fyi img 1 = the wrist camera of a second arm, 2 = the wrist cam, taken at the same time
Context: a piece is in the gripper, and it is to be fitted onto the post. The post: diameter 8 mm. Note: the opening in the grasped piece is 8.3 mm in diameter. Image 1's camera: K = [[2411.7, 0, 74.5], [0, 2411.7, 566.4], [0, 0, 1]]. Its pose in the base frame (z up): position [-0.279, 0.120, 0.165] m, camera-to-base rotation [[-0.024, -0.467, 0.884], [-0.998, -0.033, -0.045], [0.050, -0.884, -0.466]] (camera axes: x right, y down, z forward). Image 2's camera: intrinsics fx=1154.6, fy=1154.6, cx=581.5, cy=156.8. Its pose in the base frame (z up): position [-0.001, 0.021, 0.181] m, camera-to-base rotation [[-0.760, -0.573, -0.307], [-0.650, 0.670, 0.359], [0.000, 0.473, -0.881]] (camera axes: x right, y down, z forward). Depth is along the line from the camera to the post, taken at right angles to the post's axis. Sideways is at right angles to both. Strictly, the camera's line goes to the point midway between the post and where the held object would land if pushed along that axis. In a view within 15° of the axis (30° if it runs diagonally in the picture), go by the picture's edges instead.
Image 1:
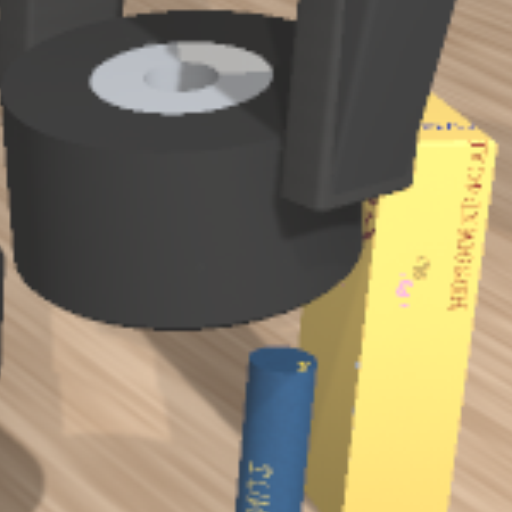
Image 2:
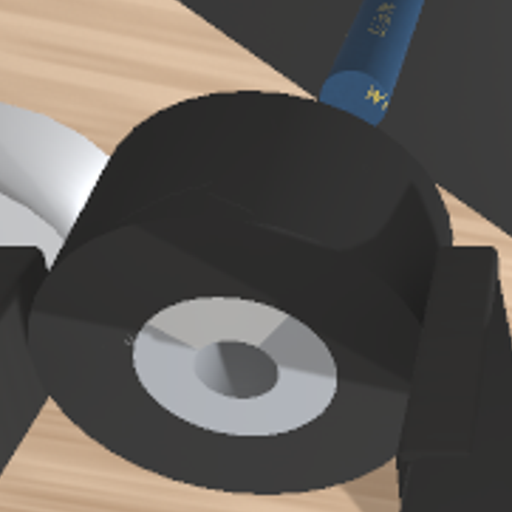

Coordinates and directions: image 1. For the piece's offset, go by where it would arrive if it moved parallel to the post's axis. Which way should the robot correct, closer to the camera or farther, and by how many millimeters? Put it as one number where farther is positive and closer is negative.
+2.6 mm
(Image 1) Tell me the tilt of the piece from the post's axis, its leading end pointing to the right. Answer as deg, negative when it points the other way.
6
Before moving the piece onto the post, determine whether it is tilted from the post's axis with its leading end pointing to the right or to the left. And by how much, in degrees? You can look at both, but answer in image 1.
6° right
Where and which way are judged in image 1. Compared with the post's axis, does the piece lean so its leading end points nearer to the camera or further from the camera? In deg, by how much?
7° further
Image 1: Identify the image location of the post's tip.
(283, 359)
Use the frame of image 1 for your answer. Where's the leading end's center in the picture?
(187, 251)
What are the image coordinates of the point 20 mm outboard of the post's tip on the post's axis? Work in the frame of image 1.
(298, 196)
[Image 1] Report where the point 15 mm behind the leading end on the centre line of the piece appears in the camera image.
(183, 128)
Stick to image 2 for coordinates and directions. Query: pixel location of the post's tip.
(353, 101)
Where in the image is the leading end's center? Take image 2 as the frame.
(279, 231)
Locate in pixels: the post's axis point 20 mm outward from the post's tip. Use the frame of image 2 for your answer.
(320, 183)
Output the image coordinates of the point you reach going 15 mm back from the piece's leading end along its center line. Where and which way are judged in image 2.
(249, 326)
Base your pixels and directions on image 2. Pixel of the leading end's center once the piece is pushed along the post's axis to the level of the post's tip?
(304, 174)
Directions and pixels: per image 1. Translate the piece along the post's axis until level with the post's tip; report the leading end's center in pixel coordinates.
(179, 359)
